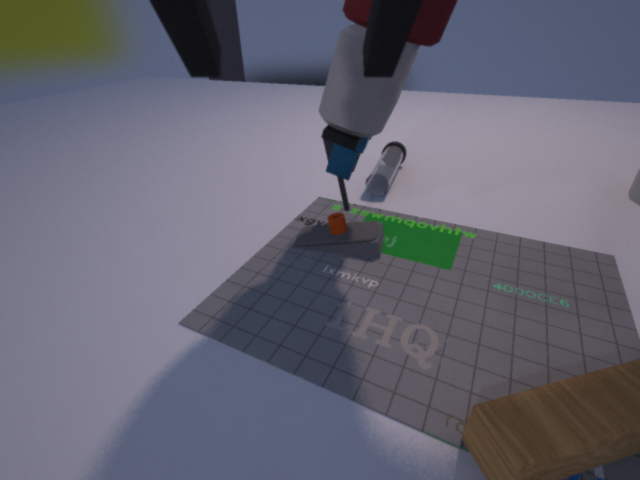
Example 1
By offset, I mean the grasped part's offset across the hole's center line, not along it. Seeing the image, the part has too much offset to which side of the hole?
The right
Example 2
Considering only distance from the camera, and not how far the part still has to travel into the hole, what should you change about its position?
Move it farther from the camera
